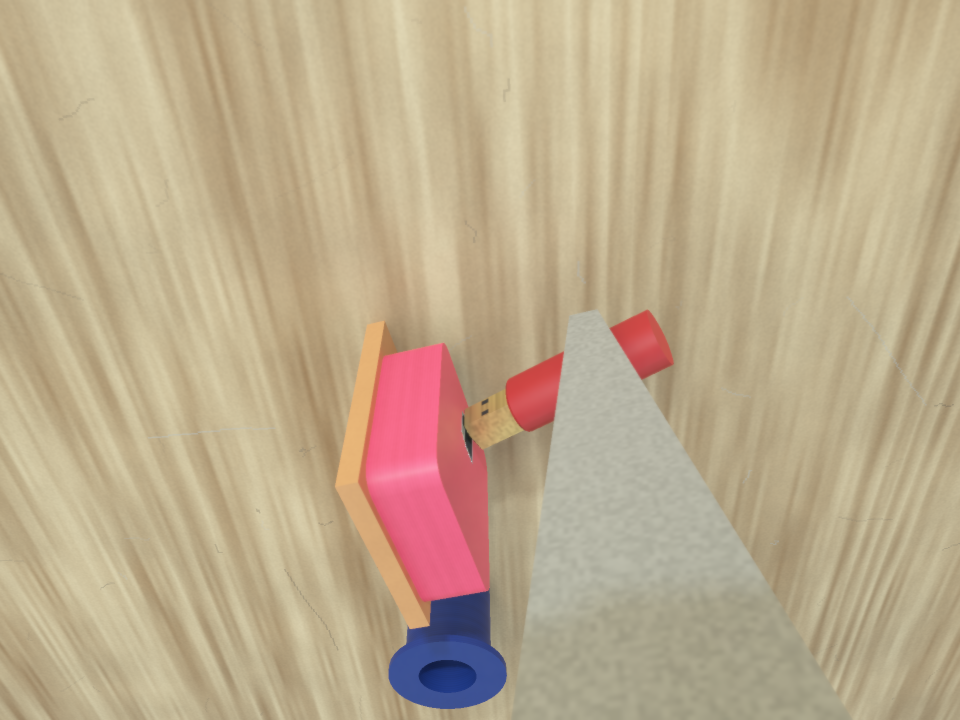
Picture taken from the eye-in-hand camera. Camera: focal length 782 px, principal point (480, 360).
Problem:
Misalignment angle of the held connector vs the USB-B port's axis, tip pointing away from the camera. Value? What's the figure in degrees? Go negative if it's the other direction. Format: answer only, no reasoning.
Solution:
14
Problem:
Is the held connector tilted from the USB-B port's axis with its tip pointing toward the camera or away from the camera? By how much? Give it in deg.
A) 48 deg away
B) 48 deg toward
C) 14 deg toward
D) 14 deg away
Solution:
D
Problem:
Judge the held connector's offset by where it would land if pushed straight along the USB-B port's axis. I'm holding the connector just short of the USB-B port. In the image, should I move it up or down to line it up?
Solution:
down
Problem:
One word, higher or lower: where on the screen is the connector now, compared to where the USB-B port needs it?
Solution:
higher
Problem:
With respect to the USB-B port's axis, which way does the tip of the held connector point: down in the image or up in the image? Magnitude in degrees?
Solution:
Down, 13 deg
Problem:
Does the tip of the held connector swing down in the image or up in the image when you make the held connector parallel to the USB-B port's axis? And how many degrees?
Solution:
Up, 13 deg
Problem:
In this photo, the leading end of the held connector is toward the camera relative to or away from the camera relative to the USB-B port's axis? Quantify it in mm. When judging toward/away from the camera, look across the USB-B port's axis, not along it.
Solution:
Away, 2 mm
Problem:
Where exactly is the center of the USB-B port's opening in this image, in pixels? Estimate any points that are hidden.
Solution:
(467, 435)
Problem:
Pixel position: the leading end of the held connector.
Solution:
(472, 427)
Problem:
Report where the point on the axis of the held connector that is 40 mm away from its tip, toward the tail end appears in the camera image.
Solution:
(632, 350)
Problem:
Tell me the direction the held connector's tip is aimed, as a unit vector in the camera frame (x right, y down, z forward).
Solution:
[-0.83, 0.43, 0.35]
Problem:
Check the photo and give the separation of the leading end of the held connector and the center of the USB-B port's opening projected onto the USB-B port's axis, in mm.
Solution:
1 mm
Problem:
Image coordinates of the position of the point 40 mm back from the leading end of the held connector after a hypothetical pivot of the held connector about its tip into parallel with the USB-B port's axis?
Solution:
(650, 391)
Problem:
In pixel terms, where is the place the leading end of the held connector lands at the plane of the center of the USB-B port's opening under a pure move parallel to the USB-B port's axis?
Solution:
(467, 429)
